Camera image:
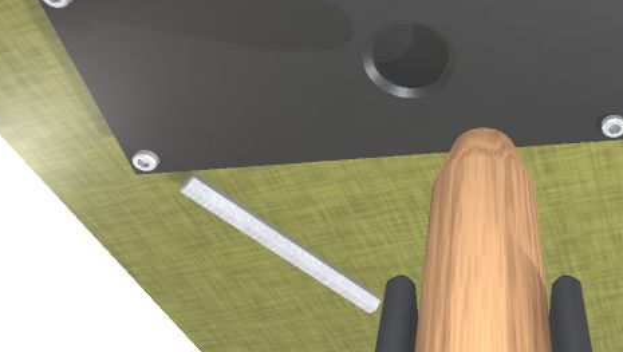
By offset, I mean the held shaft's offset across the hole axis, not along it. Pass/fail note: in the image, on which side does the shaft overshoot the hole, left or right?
Right

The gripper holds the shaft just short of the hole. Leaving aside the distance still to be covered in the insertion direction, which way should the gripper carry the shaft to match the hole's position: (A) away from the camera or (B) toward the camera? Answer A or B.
A
